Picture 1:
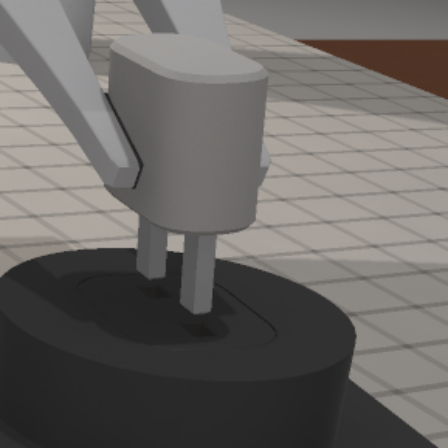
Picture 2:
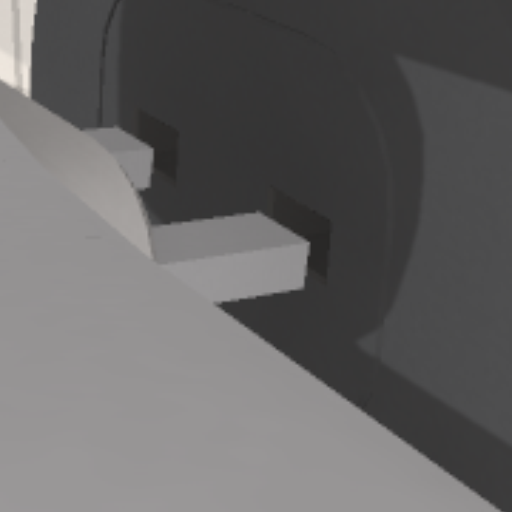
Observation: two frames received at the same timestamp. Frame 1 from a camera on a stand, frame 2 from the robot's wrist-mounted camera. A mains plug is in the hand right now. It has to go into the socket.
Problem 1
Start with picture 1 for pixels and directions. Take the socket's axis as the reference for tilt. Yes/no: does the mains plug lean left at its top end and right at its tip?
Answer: yes
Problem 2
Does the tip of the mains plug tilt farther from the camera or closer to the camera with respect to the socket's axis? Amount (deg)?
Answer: Farther, 0.6 deg
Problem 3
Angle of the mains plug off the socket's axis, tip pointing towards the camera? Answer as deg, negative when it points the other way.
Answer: -0.6
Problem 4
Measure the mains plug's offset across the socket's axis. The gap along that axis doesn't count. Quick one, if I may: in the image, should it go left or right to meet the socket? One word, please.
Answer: right
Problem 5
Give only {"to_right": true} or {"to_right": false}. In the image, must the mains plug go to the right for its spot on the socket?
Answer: {"to_right": true}
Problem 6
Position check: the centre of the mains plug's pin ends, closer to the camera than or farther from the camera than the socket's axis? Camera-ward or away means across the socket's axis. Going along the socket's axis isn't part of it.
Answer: Farther
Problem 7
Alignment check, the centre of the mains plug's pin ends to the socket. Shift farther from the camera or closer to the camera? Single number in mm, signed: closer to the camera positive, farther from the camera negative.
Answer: +1.8
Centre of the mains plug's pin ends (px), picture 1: (172, 291)
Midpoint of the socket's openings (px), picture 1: (175, 309)
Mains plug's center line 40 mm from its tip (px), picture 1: (184, 99)
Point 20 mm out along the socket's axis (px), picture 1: (188, 217)
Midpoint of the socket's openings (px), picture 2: (219, 186)
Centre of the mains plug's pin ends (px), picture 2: (204, 198)
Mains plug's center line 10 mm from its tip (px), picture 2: (111, 210)
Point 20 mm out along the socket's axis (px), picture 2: (27, 221)
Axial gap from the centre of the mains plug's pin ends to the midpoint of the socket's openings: 3.1 mm
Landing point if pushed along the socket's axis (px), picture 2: (233, 193)
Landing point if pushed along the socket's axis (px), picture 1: (170, 305)
